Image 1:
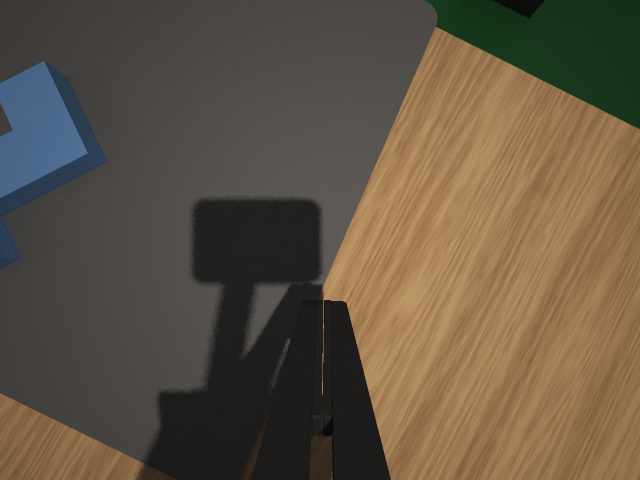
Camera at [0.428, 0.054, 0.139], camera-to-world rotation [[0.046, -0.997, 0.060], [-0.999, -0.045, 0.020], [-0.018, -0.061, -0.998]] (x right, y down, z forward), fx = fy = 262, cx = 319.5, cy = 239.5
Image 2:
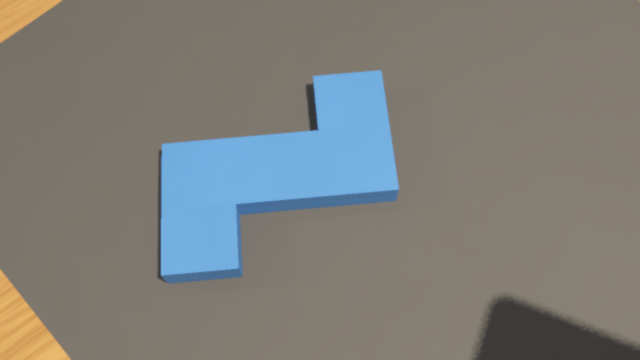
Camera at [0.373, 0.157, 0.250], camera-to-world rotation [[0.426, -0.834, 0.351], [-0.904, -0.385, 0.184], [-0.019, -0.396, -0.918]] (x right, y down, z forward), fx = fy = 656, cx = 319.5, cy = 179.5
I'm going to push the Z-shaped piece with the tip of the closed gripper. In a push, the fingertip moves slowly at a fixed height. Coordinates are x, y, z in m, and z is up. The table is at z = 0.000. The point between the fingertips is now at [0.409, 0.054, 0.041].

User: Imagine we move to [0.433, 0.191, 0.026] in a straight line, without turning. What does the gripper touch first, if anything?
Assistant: Nothing
